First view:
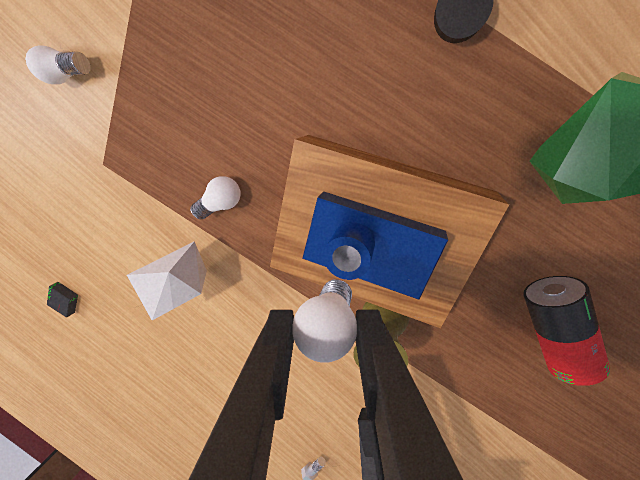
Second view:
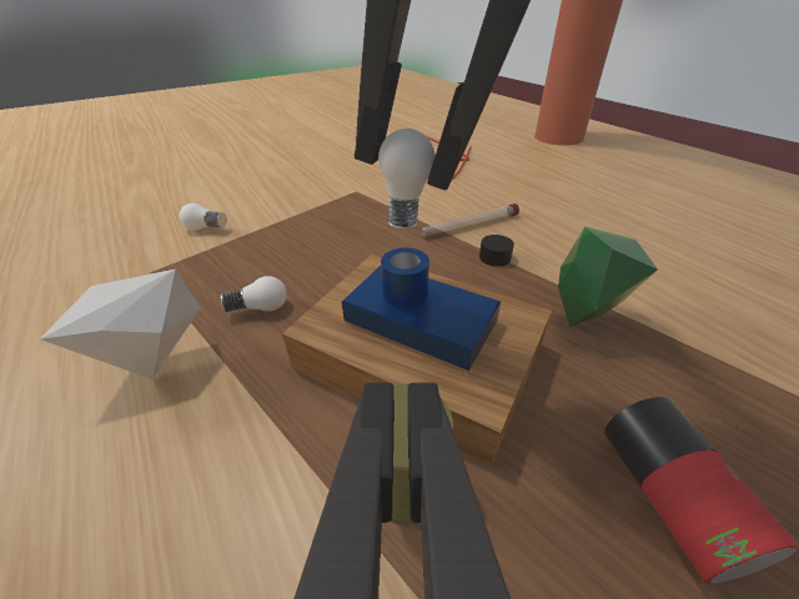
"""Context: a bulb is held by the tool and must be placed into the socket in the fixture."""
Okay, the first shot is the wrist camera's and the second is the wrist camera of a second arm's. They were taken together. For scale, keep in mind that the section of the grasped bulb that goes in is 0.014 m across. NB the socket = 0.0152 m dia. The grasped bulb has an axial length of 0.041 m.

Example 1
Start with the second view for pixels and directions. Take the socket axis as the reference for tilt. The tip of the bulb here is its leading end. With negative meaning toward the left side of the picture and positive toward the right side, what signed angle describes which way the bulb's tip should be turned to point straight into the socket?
+4°
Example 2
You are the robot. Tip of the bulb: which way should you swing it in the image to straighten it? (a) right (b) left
a
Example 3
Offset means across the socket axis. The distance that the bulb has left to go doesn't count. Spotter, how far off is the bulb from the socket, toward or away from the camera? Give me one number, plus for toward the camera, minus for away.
+5.1 mm
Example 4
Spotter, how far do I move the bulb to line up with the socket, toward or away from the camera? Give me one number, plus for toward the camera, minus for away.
-5.1 mm
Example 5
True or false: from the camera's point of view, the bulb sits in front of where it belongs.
True
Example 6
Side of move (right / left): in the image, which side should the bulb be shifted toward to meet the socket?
Right
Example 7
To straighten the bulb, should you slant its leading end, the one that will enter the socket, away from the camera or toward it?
away
